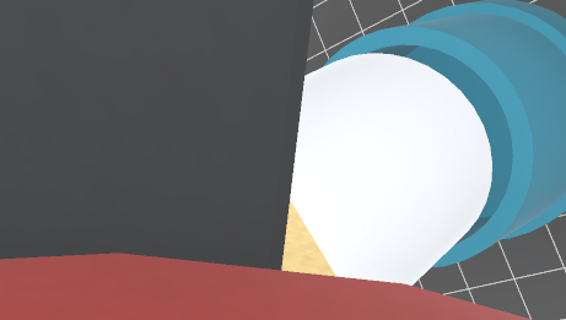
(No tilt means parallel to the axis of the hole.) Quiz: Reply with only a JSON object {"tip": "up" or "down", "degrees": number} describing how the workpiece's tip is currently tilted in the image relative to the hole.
{"tip": "up", "degrees": 7}
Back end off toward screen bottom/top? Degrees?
Toward screen bottom, 7°
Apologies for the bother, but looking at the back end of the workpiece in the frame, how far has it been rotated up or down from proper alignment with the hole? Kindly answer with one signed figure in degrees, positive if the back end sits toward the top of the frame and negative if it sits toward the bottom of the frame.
-7°
